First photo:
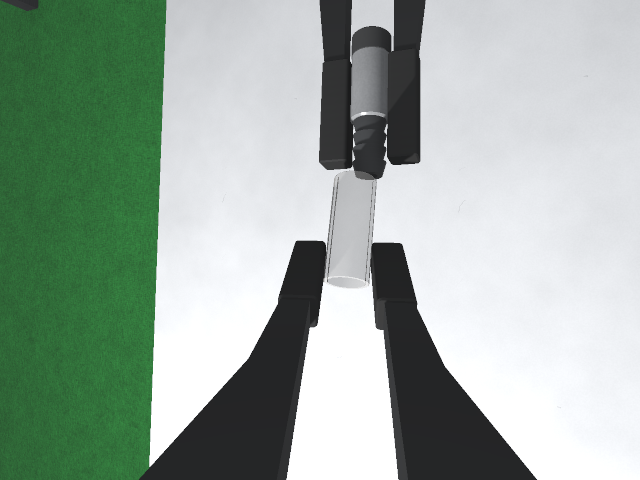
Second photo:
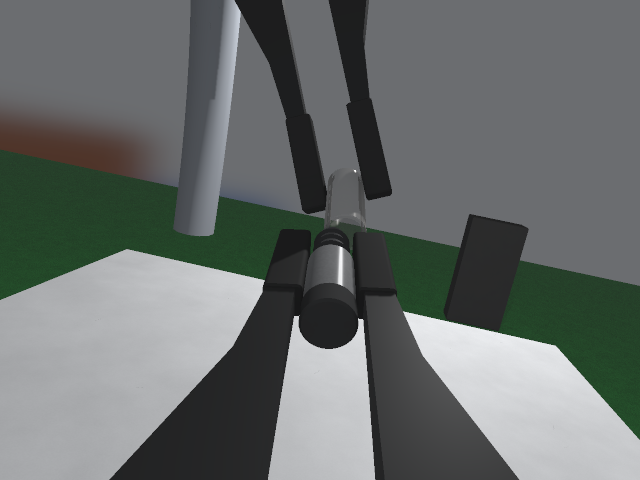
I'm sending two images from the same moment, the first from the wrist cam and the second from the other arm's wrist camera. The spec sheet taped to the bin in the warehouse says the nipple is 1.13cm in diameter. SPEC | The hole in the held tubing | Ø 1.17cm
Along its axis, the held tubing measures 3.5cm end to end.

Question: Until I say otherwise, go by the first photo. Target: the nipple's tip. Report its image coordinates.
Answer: (369, 176)
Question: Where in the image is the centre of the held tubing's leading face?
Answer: (355, 180)
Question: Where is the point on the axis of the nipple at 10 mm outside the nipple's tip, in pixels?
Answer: (368, 205)
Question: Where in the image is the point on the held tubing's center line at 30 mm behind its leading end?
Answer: (347, 268)
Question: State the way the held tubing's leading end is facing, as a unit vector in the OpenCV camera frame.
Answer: [0.10, -0.93, 0.34]
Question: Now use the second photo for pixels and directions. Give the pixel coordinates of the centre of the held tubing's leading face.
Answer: (344, 233)
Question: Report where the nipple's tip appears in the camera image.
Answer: (331, 239)
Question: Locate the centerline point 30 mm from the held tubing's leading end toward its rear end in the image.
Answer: (345, 189)
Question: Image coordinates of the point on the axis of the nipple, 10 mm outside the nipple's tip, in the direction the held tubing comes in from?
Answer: (332, 228)
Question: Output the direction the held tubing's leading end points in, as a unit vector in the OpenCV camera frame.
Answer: [-0.05, 0.56, -0.83]
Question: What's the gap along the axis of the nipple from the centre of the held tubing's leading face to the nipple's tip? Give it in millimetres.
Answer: 1.8 mm
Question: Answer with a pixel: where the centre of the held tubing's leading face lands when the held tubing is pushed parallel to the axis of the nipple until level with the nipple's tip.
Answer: (344, 235)
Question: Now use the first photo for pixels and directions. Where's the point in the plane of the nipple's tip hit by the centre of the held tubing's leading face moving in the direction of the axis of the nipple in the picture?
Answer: (355, 175)
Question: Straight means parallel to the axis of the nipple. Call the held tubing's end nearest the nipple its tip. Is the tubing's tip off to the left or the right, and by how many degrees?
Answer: The right, 3°
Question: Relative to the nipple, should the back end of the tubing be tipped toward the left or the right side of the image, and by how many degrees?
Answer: Toward the right side, 3 degrees
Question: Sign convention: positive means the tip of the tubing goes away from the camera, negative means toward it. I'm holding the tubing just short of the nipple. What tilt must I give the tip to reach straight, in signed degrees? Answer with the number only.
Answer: -11
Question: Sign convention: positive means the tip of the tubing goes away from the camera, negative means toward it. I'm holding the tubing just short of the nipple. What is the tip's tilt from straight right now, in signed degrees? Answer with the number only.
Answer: 11
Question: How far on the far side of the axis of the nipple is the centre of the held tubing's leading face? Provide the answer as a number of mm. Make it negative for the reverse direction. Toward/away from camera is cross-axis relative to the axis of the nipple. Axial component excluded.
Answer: -0.5
